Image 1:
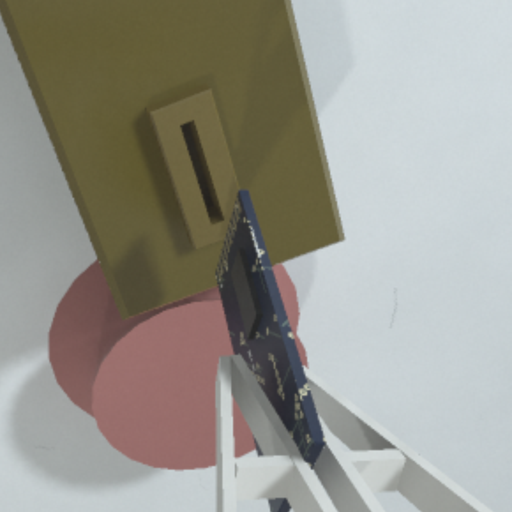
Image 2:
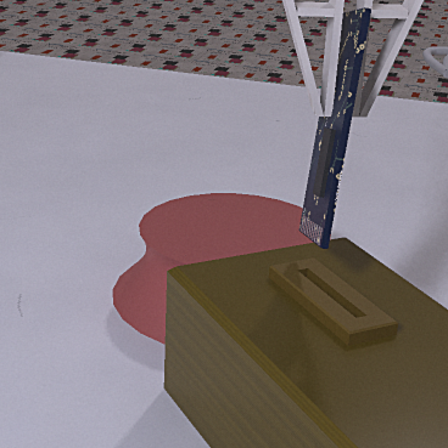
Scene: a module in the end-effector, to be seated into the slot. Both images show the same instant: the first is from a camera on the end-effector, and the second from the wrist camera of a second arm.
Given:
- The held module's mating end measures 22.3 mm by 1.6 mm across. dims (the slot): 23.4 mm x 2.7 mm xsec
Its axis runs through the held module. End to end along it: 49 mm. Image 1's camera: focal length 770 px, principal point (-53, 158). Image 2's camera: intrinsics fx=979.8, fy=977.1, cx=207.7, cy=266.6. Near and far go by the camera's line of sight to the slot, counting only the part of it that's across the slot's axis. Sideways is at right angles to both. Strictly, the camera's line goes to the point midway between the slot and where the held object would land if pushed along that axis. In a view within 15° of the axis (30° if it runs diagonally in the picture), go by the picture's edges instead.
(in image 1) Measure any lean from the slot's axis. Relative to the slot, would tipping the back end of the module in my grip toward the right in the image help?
Yes
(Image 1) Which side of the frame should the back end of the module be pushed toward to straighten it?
Right
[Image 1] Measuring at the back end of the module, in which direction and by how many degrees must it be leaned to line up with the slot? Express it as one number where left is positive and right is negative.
-15.5°
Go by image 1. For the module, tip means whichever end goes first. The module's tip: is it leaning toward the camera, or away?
toward
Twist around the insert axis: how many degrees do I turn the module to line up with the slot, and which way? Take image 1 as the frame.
21.1°, counterclockwise
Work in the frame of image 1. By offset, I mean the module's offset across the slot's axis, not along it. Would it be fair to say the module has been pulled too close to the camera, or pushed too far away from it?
pushed
